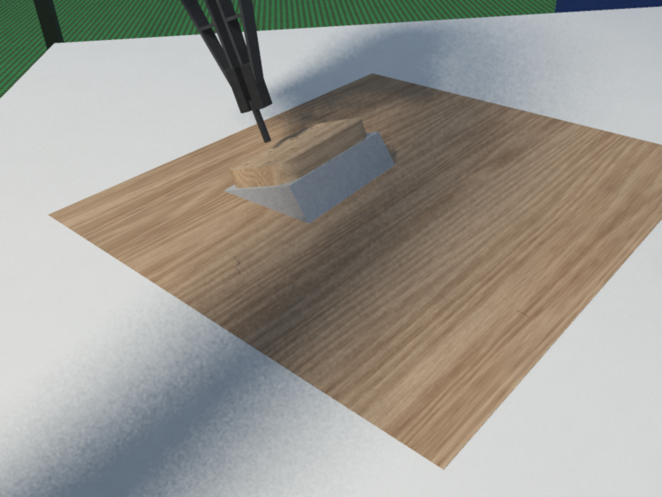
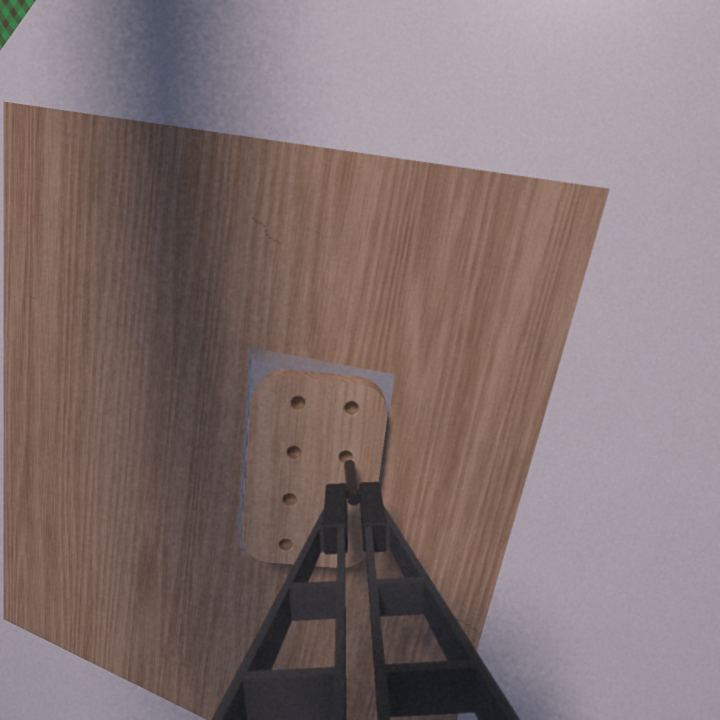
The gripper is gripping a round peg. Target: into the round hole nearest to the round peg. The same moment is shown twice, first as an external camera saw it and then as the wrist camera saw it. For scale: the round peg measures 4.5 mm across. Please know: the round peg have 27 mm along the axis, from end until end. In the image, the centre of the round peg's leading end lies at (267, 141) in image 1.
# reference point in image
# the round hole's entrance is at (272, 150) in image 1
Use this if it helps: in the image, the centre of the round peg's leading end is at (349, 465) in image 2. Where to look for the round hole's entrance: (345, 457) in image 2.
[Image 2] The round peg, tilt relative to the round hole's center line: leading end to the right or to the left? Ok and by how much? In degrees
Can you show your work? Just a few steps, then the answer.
Leading end at (349, 465)
20 mm back along its center line: (352, 490)
If it were straight, that would be at (350, 489)
The difference has a component of 2.5 px to the right
At about 2.82 px/mm, that's 2.5 / 2.82 = 0.9 mm
Its tail end leans asin(0.9 / 20) = 3° that way, so its leading end points to the left
Answer: left, 3°
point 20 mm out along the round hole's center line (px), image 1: (261, 119)
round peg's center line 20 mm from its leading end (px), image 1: (255, 110)
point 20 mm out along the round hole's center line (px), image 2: (346, 480)
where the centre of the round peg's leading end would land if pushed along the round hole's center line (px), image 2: (349, 458)
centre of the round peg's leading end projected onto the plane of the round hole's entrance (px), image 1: (271, 150)

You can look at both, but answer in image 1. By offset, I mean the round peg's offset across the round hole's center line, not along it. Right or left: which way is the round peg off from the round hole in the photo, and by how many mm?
Left, 0.7 mm

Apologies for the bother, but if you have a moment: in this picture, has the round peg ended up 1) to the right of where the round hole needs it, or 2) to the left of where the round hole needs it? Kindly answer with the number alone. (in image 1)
2
